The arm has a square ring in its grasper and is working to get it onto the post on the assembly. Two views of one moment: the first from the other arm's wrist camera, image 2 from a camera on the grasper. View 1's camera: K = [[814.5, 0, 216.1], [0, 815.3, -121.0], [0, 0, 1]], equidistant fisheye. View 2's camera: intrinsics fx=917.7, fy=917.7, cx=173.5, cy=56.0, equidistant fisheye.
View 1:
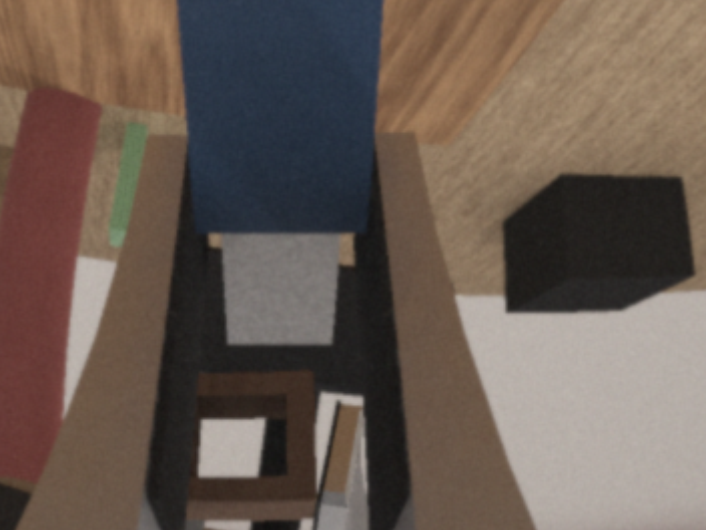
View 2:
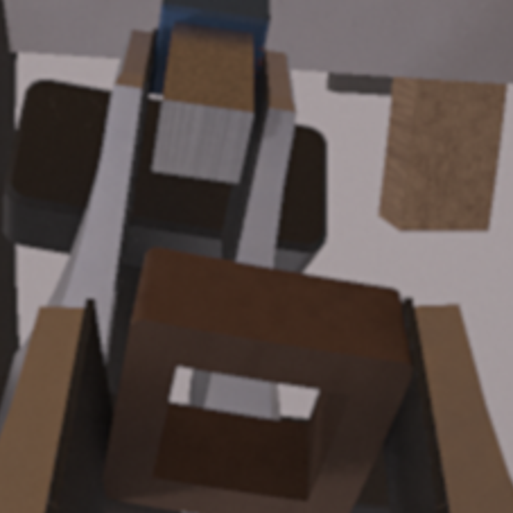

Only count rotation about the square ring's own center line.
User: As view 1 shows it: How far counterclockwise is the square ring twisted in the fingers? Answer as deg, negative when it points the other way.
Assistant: 12
